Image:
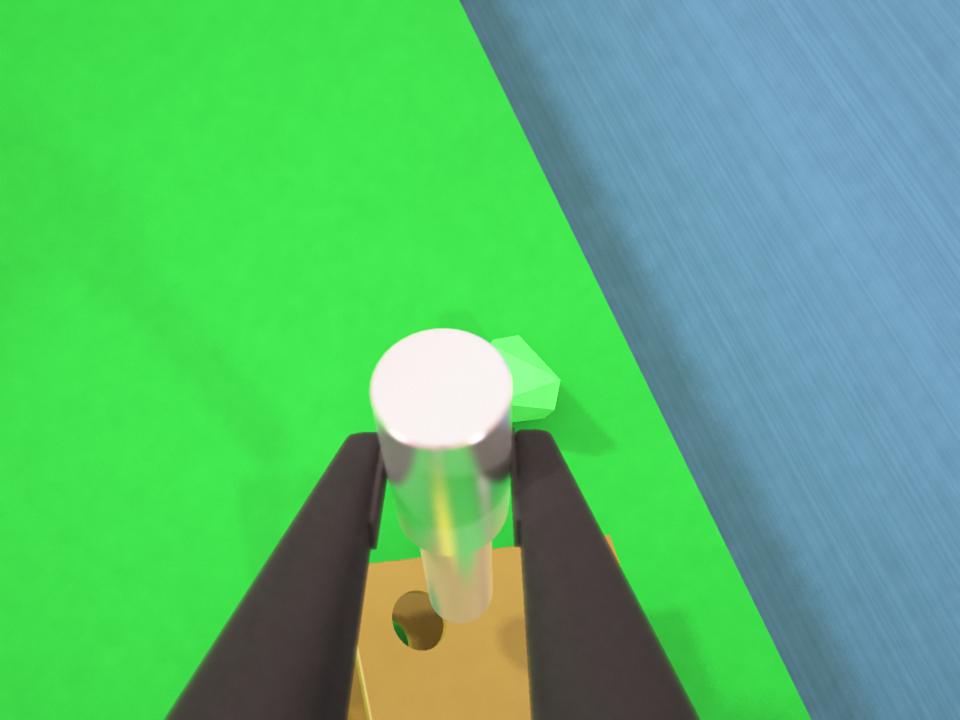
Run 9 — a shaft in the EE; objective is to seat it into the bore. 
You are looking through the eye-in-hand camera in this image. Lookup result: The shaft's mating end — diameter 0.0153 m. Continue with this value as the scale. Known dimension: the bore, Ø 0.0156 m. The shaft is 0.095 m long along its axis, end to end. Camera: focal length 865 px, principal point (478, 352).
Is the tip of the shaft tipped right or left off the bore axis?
right
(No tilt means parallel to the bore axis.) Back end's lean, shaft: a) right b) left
b
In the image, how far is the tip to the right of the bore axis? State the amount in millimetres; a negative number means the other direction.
+0.8
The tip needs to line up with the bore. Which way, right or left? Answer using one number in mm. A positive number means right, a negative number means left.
-0.8
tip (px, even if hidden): (460, 593)
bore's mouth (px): (419, 620)
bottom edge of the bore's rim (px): (418, 650)
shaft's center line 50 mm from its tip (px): (452, 507)
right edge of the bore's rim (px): (446, 624)
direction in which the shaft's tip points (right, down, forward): [0.01, 0.57, 0.82]
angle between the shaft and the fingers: 62°
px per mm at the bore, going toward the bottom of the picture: 3.8
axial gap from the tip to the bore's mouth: 22.2 mm
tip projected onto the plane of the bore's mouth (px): (422, 620)
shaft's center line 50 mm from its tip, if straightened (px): (573, 515)
